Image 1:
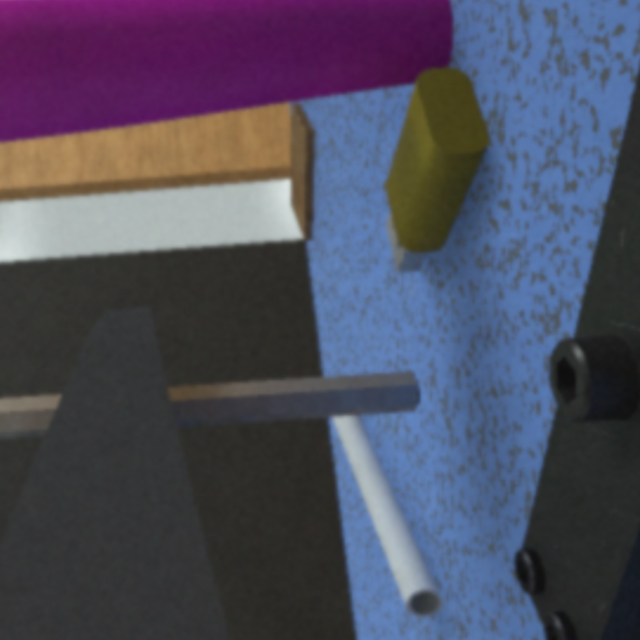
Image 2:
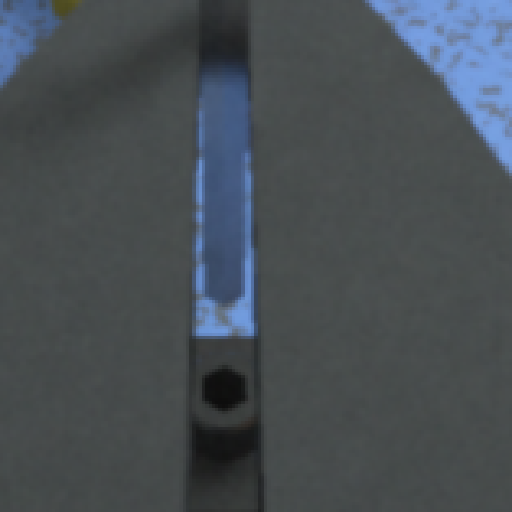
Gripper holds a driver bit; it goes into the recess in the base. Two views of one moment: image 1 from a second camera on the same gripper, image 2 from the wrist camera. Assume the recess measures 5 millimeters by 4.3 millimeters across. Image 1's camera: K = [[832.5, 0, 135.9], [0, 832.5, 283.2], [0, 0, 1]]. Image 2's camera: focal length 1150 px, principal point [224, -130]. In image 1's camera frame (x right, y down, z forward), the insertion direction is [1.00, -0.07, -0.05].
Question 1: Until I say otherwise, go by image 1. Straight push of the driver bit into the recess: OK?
Yes. It's lined up and straight, so slide it straight in.

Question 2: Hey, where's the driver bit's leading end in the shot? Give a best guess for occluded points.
[415, 391]

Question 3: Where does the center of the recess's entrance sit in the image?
[566, 380]

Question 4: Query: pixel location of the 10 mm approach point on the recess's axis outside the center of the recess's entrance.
[466, 387]

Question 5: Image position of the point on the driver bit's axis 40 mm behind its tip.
[28, 416]

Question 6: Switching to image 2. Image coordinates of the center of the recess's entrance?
[224, 388]

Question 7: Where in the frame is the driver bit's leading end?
[224, 288]

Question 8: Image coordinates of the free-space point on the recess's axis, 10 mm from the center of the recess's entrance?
[224, 323]

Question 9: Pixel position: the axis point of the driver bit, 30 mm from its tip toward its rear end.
[224, 30]

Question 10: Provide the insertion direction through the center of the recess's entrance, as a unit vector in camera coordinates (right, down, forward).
[0.00, 0.84, 0.54]

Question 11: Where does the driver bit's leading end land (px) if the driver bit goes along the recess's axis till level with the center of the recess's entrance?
[224, 389]

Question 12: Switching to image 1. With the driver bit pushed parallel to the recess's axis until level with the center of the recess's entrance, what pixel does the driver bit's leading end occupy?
[566, 381]

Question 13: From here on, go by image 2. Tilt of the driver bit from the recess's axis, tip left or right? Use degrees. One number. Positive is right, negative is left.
0.0
